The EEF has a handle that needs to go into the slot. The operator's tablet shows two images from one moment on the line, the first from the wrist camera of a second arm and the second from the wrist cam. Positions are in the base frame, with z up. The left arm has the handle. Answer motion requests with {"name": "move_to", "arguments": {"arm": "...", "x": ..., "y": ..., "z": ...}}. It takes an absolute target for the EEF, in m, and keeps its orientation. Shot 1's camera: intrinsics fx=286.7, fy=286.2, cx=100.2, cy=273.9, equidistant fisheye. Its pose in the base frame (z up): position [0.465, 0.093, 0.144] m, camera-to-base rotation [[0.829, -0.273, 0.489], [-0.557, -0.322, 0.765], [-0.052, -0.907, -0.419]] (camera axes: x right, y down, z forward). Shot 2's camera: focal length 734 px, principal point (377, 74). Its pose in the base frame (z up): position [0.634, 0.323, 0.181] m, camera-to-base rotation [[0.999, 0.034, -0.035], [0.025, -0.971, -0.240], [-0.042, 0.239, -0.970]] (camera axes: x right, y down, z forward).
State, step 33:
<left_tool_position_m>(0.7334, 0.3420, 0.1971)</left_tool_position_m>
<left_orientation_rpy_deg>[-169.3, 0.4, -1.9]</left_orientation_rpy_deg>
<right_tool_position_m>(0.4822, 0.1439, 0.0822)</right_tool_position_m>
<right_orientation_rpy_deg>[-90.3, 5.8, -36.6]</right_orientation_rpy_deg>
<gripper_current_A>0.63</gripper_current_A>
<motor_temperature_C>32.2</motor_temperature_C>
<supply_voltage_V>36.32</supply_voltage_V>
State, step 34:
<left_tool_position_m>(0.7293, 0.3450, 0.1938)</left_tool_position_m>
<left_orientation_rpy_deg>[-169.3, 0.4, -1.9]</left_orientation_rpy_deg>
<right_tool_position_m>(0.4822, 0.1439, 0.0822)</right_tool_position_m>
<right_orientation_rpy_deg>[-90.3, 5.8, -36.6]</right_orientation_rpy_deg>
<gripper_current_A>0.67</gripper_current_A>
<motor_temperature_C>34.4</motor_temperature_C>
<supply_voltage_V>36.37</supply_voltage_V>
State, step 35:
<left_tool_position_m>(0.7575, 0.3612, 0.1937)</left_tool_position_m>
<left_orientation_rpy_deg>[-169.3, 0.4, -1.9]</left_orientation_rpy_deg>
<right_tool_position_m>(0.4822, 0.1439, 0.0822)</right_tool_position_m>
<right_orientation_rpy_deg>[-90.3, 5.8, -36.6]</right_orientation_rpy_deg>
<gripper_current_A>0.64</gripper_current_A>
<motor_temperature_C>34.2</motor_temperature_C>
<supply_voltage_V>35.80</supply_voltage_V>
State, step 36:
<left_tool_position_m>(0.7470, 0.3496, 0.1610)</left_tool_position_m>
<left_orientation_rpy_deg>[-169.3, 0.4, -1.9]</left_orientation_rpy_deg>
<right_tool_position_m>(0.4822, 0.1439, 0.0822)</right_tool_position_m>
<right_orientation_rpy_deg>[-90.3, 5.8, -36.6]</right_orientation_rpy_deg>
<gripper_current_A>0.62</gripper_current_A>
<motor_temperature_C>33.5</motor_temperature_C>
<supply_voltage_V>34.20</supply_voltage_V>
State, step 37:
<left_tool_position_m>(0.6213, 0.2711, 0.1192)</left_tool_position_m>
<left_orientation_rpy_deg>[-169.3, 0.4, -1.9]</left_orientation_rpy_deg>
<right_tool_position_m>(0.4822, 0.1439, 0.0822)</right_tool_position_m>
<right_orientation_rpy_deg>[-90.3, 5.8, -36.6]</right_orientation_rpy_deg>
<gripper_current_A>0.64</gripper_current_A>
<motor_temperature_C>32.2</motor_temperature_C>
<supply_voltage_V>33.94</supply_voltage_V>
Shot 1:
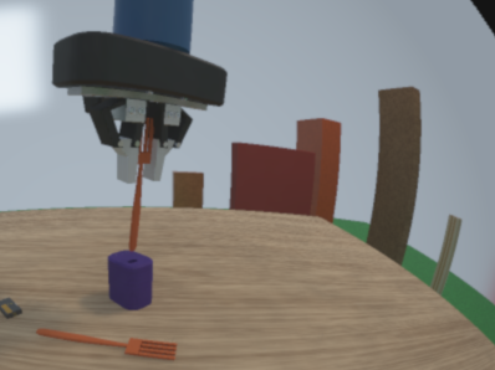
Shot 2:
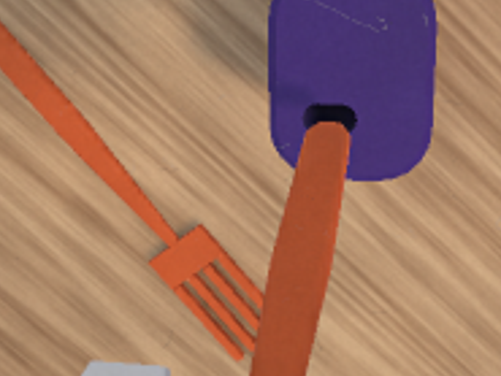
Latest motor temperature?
32.2 C

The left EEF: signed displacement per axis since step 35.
(-0.1362, -0.0901, -0.0745)

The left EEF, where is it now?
(0.6213, 0.2711, 0.1192)

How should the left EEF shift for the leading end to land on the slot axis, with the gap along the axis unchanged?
{"name": "move_to", "arguments": {"arm": "left", "x": 0.6202, "y": 0.2697, "z": 0.1192}}
